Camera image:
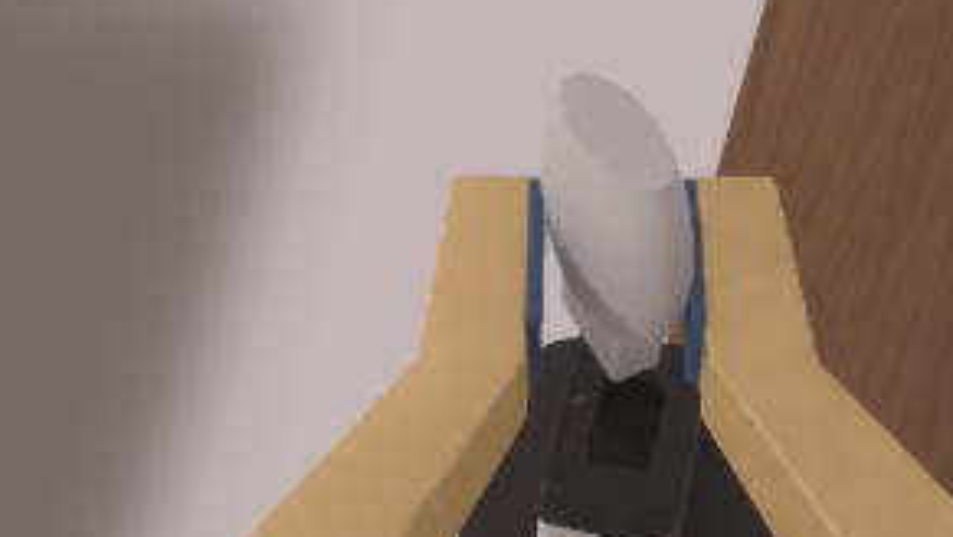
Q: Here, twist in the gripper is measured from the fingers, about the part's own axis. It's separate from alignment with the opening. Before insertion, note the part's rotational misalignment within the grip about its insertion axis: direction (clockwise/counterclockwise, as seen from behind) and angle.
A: Counterclockwise, 27°

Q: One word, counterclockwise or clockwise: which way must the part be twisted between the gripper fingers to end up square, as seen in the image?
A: clockwise

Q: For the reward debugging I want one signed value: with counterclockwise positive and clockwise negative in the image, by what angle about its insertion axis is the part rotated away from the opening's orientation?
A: 39°

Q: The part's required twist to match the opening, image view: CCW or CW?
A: CW

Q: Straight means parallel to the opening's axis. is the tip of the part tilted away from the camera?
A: no

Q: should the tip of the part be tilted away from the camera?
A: yes

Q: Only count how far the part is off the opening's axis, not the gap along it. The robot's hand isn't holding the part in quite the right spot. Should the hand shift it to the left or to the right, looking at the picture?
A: It should shift it to the right.

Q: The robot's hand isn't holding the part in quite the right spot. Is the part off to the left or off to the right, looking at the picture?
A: It's off to the left.

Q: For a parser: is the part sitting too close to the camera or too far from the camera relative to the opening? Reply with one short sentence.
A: It is too far from the camera.

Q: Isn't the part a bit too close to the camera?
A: No

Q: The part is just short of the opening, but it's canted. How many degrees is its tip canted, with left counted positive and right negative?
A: -3°
